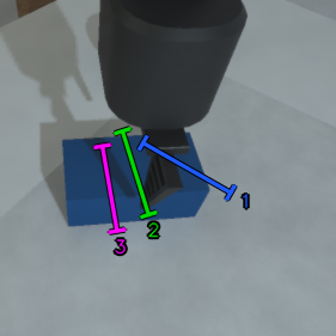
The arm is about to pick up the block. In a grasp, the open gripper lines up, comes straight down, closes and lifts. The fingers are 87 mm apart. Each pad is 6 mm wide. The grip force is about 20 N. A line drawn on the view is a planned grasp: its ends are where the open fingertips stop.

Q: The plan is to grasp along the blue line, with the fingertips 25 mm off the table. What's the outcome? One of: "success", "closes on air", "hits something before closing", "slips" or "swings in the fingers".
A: slips
